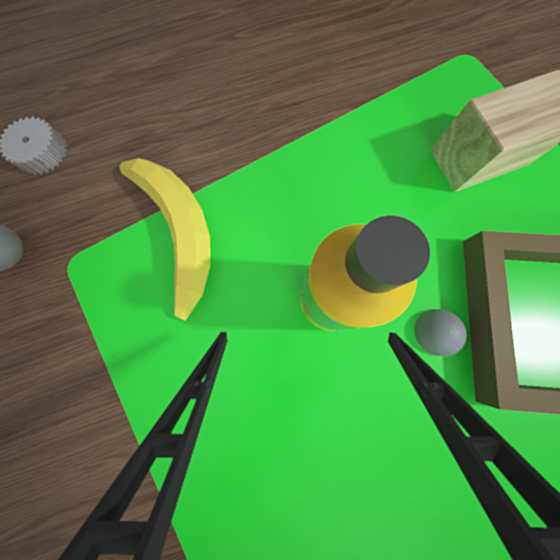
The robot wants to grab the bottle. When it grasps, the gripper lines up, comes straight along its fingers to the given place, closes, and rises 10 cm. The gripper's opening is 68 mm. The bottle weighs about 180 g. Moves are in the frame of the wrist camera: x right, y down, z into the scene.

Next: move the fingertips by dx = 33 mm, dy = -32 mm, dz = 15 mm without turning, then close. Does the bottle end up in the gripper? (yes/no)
yes

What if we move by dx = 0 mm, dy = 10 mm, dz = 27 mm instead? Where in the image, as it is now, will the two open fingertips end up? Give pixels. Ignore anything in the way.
(237, 344) and (367, 345)

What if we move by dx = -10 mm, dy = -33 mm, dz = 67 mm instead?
(232, 267) and (332, 267)

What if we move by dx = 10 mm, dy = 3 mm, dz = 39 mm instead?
(257, 326) and (376, 327)
